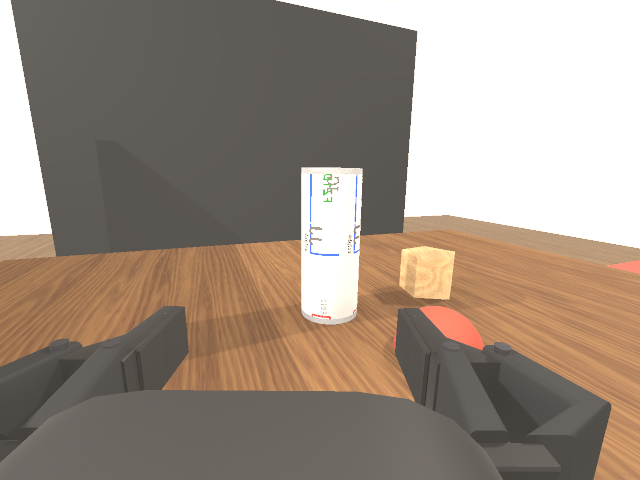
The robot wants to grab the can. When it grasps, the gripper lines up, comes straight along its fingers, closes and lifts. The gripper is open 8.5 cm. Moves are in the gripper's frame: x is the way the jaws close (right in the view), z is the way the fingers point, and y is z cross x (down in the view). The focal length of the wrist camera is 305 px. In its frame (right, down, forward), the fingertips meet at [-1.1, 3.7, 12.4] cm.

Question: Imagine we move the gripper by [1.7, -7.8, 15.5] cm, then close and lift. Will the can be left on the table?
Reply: Yes.

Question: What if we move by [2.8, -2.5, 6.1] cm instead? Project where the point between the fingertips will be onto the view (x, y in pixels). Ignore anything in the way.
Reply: [347, 239]

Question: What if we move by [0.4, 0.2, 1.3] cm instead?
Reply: [302, 320]

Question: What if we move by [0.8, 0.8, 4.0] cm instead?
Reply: [312, 305]

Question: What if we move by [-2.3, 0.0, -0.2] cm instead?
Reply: [234, 332]
